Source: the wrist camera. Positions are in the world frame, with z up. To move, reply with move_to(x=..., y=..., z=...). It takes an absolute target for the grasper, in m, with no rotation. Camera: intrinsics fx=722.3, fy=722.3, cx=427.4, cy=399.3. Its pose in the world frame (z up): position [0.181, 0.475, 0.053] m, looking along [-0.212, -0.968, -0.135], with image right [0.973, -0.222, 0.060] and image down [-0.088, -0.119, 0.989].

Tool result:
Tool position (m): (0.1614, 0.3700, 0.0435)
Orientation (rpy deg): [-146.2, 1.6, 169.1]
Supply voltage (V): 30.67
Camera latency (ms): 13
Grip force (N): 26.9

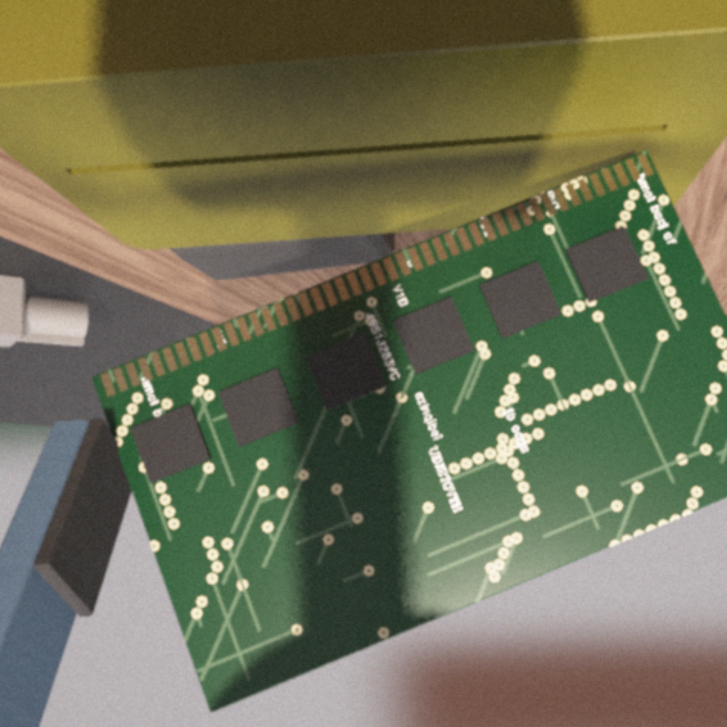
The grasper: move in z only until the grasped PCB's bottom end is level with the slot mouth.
move_to(x=0.1614, y=0.3700, z=0.0265)

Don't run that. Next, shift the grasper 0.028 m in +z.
move_to(x=0.1614, y=0.3700, z=0.0715)

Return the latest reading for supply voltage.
30.67 V
